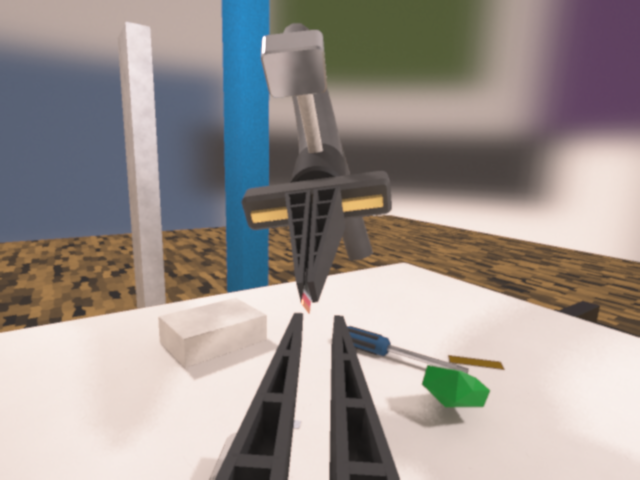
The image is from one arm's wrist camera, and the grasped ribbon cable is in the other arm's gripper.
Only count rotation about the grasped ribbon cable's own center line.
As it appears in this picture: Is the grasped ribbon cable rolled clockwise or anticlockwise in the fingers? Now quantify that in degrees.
20 degrees anticlockwise

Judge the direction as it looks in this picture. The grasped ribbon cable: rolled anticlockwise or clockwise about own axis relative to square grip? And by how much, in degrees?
20 degrees anticlockwise

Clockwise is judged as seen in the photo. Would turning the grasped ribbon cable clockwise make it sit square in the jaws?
Yes
